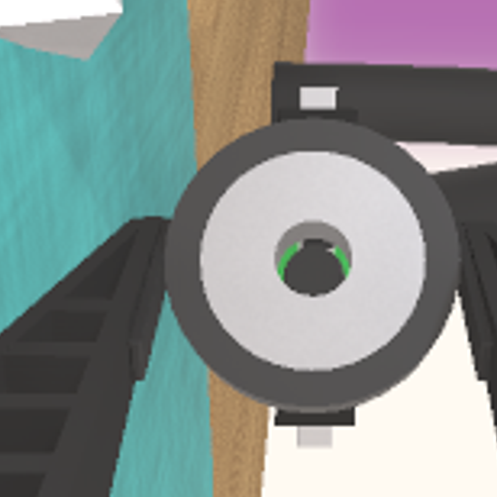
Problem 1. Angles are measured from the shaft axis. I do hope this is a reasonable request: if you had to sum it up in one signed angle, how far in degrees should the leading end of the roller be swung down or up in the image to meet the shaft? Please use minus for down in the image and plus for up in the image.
+9.9°
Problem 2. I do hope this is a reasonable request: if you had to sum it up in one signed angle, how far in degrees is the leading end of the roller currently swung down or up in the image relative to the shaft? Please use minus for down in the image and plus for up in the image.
-9.9°
